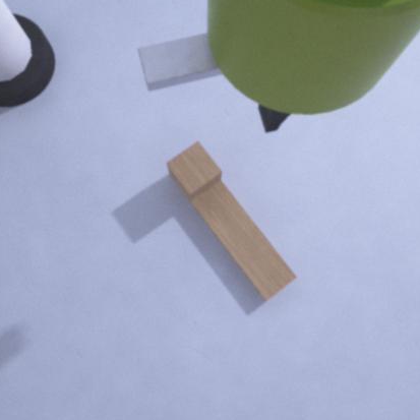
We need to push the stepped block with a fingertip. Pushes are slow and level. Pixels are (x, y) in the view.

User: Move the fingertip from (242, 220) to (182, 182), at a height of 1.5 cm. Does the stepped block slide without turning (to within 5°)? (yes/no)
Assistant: yes
